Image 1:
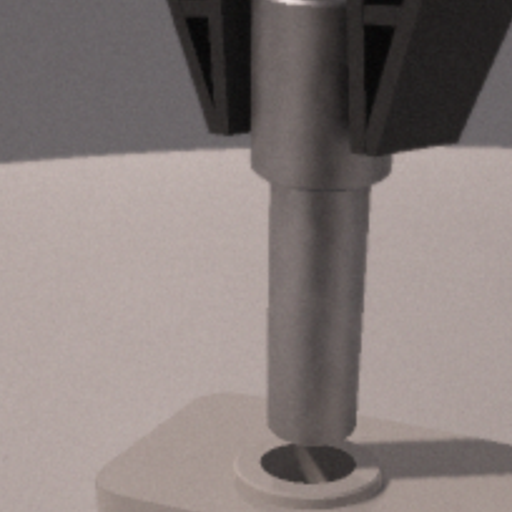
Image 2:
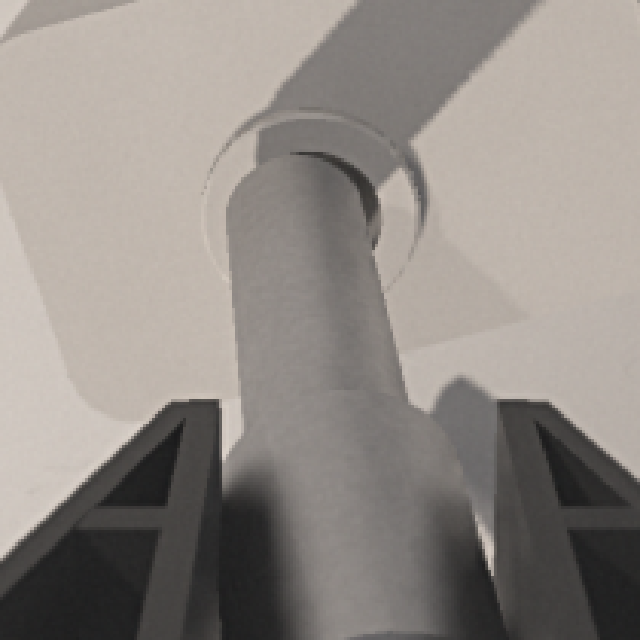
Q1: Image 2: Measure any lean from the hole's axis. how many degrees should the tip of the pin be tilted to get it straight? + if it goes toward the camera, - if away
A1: -8°
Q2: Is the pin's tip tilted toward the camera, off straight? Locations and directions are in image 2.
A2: Yes.
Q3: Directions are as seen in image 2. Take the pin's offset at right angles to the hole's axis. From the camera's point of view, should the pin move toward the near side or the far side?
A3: Toward the far side.
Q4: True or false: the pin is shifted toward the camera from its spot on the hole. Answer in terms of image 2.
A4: True
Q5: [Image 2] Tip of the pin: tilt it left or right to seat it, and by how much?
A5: Right by 7°
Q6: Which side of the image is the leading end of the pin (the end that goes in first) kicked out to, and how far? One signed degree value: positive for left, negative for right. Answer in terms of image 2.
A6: 7°
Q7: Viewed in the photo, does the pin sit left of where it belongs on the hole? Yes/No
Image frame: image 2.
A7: Yes
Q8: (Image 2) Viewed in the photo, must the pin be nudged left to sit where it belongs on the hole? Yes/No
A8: No
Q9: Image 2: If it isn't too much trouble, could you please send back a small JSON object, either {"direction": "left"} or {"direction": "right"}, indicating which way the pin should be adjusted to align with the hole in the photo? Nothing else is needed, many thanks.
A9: {"direction": "right"}
